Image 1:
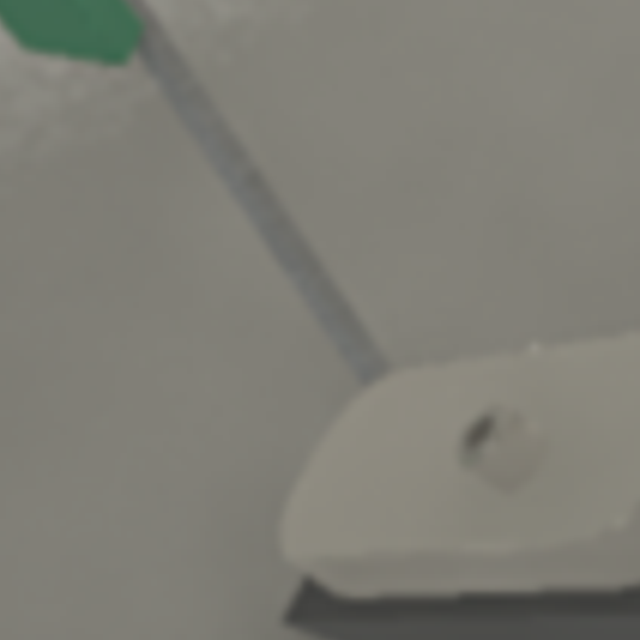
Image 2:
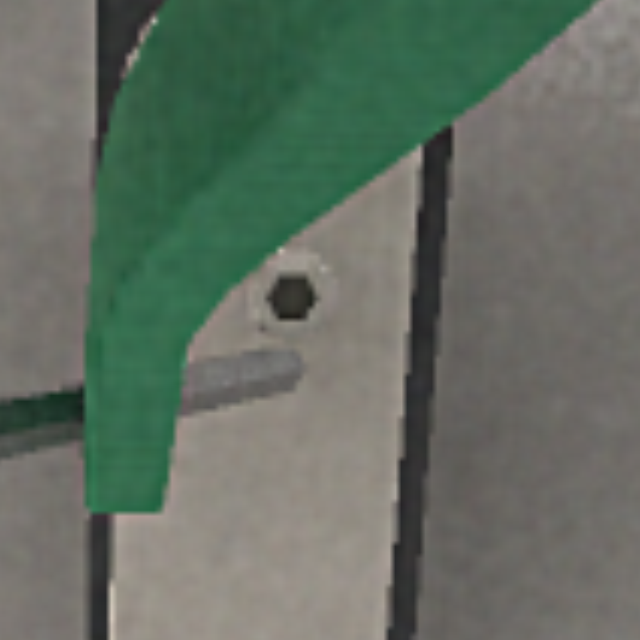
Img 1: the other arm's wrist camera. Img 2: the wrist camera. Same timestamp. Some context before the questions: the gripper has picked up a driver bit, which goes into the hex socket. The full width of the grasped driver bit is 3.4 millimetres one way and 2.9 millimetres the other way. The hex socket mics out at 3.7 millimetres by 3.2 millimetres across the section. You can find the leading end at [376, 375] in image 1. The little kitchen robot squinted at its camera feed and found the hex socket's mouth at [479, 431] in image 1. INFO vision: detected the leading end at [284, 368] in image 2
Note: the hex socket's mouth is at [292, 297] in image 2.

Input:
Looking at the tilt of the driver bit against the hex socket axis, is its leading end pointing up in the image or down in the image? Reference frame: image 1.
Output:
Down

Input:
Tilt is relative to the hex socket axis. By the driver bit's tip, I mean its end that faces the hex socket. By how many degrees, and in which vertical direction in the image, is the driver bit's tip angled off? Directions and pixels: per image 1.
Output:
17° down

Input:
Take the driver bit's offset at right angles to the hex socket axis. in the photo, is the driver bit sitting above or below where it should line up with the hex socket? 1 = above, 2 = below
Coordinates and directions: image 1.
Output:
2

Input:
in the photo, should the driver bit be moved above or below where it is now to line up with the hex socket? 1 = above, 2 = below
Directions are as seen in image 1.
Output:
1

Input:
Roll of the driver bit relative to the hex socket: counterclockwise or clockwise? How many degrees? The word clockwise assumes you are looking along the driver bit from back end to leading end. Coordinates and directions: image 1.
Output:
Hard to tell from this view: somewhere between 16° clockwise and 15° counterclockwise. I'd look again from closer, or from another side.

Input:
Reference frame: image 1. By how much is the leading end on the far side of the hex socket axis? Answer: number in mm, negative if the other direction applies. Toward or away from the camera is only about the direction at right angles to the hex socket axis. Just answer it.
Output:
3.9

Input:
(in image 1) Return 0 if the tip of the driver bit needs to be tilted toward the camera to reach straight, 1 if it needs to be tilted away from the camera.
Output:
1

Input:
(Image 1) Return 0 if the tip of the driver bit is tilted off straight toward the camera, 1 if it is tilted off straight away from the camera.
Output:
0
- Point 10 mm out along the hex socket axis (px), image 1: [395, 365]
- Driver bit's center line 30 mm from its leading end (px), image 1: [174, 77]
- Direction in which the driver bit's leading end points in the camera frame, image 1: [0.47, 0.82, 0.33]
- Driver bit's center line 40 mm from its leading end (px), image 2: [26, 422]
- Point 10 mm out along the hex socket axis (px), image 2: [289, 304]
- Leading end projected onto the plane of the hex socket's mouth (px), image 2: [287, 358]
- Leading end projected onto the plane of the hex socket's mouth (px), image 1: [451, 433]

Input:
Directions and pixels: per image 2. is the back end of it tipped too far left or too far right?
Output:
left

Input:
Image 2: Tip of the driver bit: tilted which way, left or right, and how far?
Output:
19° to the right
